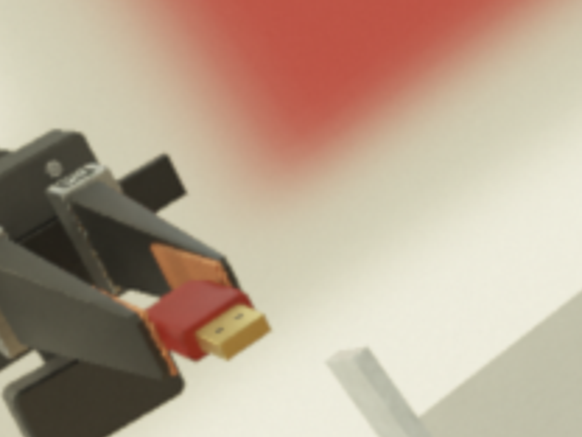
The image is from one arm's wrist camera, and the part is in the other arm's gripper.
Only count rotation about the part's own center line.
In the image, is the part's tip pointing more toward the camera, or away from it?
toward
